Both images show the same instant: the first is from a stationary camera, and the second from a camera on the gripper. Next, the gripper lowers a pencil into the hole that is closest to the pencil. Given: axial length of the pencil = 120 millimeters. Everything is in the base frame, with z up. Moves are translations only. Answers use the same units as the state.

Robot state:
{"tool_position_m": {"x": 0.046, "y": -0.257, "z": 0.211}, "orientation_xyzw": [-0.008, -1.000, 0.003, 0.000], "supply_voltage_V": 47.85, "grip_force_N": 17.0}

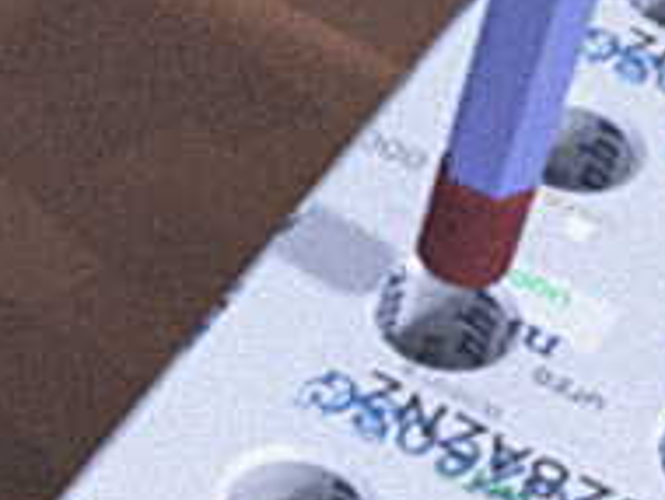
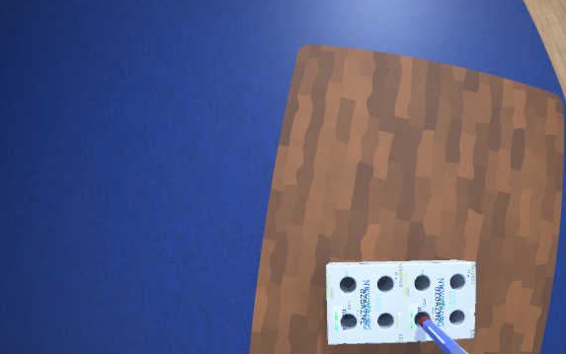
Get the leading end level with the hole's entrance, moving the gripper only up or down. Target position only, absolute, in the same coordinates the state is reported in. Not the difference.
{"x": 0.046, "y": -0.257, "z": 0.204}
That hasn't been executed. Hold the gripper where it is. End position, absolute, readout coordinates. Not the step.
{"x": 0.046, "y": -0.257, "z": 0.211}
